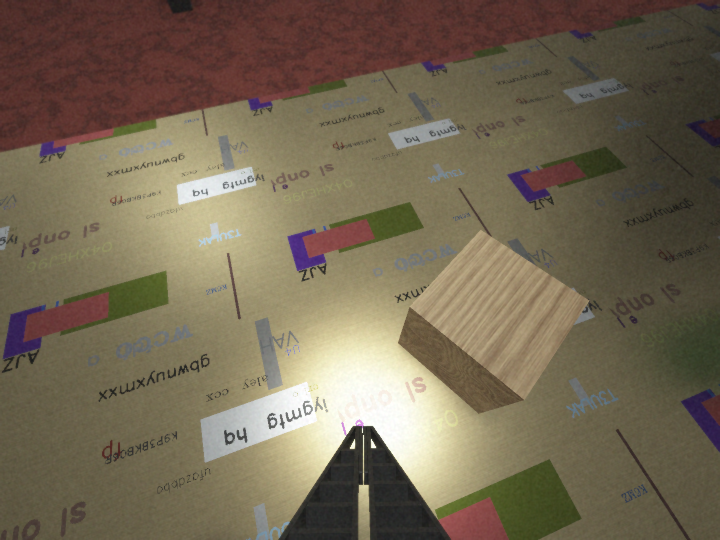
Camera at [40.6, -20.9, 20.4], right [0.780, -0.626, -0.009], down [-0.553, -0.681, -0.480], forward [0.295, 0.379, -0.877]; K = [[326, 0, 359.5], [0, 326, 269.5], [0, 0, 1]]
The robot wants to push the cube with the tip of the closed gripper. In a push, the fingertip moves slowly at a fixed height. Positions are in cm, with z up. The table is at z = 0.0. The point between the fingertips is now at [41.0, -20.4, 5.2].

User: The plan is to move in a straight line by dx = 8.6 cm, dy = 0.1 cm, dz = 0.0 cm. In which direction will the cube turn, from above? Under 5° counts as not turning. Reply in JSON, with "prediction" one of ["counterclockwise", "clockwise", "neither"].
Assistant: {"prediction": "neither"}

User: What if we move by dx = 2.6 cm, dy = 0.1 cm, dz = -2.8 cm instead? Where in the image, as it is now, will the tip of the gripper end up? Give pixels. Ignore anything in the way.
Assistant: [400, 396]

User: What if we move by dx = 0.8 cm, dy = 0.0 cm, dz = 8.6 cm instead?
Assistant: [393, 382]

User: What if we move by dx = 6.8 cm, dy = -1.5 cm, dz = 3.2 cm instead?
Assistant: [529, 335]

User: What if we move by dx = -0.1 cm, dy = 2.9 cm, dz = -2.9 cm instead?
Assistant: [327, 386]

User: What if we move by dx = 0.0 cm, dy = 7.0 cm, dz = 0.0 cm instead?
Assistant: [275, 309]

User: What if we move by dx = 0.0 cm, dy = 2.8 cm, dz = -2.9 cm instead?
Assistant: [329, 387]
